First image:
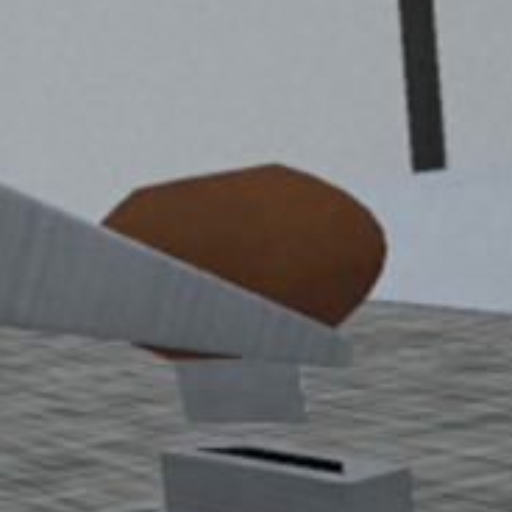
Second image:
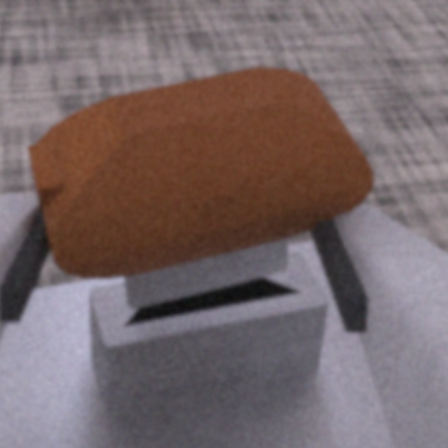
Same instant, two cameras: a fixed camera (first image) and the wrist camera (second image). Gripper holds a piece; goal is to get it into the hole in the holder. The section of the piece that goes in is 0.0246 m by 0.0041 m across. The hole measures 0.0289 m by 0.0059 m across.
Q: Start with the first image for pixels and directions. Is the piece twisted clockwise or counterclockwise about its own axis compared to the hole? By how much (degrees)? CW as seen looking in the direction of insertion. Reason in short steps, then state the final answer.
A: Across its lower end, its midline runs from [245, 422] to [266, 416]
Matched to the hole, that would run from [246, 422] to [266, 416]
So it's rolled about 1° clockwise
Answer: Clockwise, 1 degree

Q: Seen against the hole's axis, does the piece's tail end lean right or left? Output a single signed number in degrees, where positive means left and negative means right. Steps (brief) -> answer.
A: Lower end at [256, 419]
30 mm back along its center line: [210, 205]
If it were straight, that would be at [238, 202]
The difference has a component of 27.9 px left
At about 7.41 px/mm, that's 27.9 / 7.41 = 3.8 mm
Its tail end leans asin(3.8 / 30) = 7° that way, so its lower end points right
Answer: 7

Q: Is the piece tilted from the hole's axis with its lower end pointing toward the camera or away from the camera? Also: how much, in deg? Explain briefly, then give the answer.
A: If it were straight, the piece would be seen about 79° from end-on
It's seen about 81° from end-on
Its tail end leans 81 - 79 = 2° away from the camera, so its lower end points toward the camera
Answer: Toward, 2 degrees

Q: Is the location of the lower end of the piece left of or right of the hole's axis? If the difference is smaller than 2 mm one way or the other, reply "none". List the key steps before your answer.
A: Lower end at [256, 419], hole at [279, 457]
Gap along the axis ≈ 5.5 mm
Pushed straight in, it lands at [259, 459]
Its miss has a component of 20.2 px left
Scale that way ≈ 7.45 px/mm
Offset = 20.2 / 7.45 = 2.7 mm
Answer: Left
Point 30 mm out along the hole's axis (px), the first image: [261, 240]
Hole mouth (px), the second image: [209, 295]
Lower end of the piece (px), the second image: [205, 280]
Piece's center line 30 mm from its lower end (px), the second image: [196, 125]
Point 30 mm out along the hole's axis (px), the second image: [220, 135]
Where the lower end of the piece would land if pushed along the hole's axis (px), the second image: [203, 307]
